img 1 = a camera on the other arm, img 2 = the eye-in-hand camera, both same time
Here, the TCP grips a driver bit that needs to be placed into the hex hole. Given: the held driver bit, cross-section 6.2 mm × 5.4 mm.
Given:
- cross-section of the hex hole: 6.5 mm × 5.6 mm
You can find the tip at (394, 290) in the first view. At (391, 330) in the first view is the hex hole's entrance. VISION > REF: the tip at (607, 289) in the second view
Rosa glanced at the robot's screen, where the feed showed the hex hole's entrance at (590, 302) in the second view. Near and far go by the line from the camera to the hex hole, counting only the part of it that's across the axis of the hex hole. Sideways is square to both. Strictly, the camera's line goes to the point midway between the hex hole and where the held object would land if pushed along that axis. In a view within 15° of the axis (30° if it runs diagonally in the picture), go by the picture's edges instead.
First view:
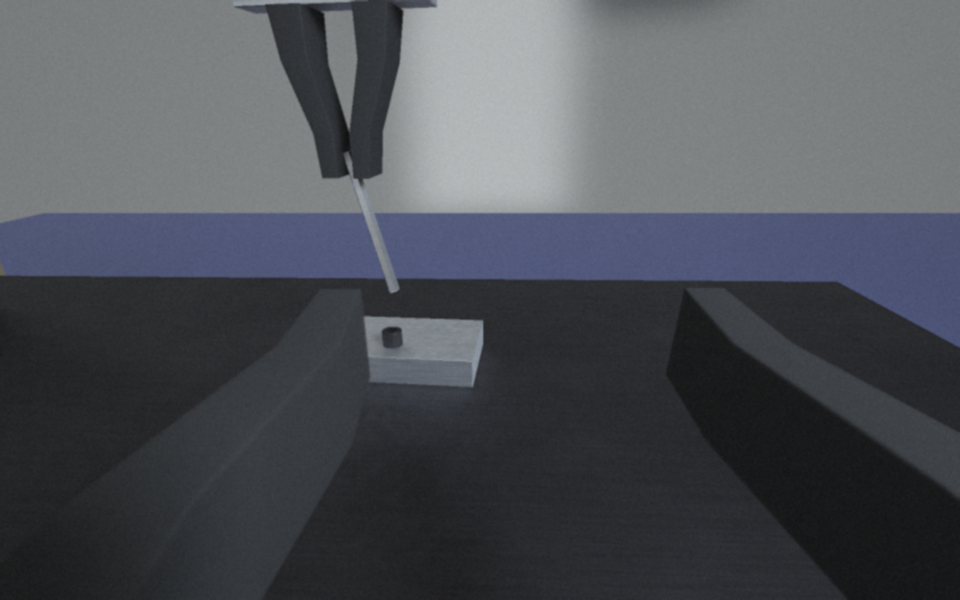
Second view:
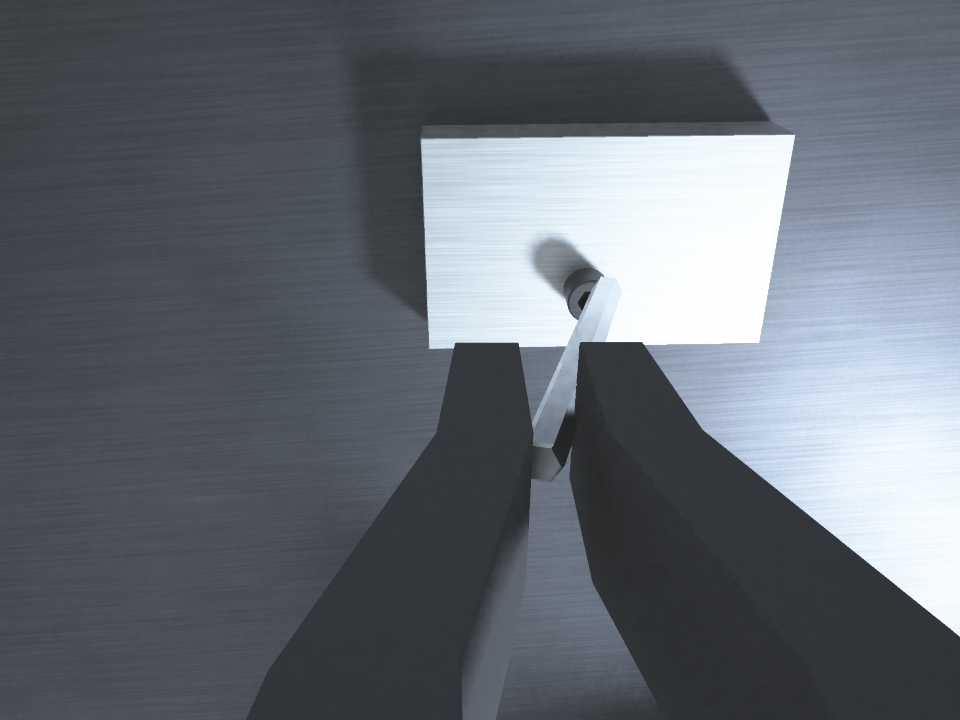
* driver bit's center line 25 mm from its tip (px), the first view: (379, 247)
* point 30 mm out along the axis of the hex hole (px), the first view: (387, 277)
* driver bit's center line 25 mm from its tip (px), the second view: (592, 328)
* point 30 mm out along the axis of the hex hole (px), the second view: (613, 360)
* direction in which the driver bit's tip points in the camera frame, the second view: [0.25, -0.36, 0.90]
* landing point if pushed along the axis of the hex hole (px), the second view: (593, 258)
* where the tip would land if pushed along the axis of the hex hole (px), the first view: (397, 322)

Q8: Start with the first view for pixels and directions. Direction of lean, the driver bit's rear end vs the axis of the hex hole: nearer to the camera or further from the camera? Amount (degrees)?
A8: 10° further

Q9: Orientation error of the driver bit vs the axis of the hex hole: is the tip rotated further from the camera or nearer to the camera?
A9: nearer

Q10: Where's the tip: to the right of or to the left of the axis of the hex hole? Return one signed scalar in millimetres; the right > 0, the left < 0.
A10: 3.2

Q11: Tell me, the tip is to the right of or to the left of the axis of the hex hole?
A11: right

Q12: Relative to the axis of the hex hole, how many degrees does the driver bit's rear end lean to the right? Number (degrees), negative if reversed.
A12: -14

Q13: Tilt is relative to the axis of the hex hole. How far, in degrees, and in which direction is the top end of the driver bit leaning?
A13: 14° to the left

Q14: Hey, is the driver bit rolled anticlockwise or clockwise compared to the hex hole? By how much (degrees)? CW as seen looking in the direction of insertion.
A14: 1° clockwise

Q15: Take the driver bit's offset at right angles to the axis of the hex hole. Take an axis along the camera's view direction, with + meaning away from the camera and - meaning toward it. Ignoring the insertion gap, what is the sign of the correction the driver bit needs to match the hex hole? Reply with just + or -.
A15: -

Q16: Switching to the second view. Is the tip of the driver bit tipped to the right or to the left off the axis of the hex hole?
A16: right

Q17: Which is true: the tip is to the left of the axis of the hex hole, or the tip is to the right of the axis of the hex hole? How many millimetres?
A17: 4.5 mm right
